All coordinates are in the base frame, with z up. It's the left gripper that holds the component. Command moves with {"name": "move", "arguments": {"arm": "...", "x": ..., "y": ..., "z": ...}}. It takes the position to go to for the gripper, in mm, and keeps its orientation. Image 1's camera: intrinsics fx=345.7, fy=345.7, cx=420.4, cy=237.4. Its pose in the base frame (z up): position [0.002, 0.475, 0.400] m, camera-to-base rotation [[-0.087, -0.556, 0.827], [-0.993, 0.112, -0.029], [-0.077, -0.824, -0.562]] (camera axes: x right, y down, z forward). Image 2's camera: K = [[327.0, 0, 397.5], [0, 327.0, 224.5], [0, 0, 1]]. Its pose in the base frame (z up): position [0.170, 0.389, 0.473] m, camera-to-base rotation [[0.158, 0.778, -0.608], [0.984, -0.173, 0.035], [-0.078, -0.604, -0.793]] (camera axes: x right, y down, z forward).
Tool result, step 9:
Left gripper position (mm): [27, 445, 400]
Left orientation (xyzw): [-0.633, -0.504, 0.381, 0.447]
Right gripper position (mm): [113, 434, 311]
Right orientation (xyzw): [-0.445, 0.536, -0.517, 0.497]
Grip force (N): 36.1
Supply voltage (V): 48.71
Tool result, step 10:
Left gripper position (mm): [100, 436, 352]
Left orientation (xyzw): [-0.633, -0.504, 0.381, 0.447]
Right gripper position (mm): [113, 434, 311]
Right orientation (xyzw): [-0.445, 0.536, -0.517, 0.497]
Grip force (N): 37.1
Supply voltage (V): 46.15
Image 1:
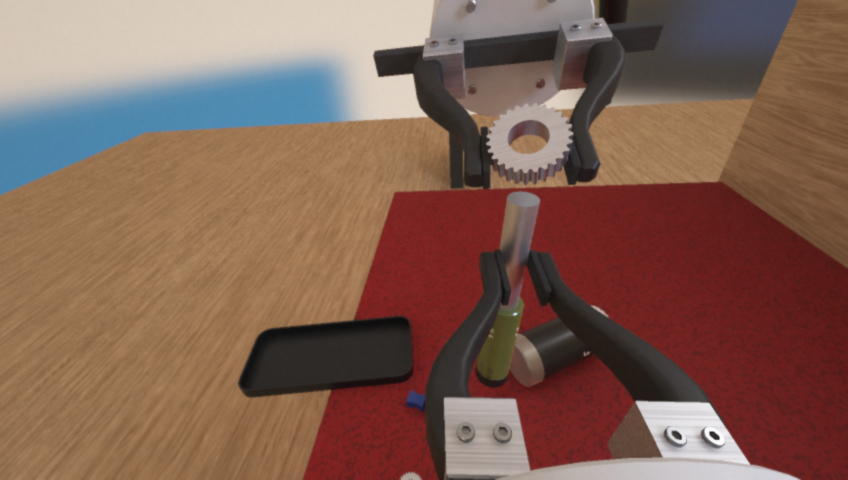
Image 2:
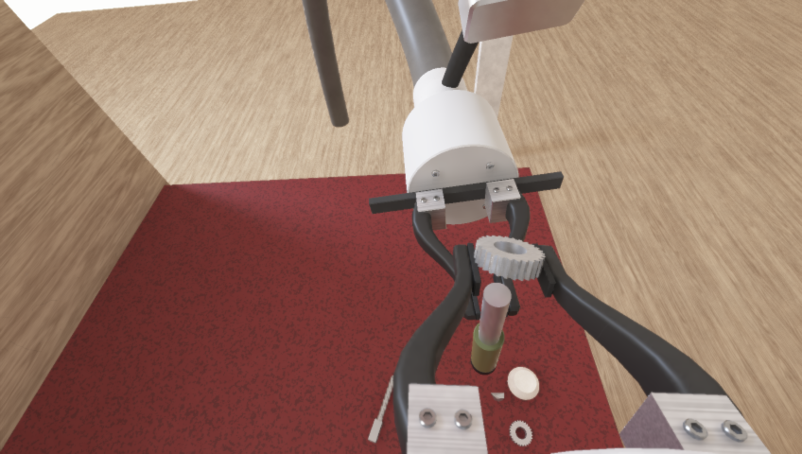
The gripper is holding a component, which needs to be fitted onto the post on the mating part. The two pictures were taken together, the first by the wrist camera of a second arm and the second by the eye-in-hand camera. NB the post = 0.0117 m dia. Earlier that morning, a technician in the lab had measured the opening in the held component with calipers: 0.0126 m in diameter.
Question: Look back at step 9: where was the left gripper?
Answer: [27, 445, 400]
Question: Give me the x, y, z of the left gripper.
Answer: [100, 436, 352]
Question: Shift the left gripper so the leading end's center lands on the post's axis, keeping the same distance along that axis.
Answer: {"name": "move", "arguments": {"arm": "left", "x": 103, "y": 433, "z": 352}}
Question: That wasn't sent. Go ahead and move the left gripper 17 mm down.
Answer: {"name": "move", "arguments": {"arm": "left", "x": 100, "y": 436, "z": 335}}
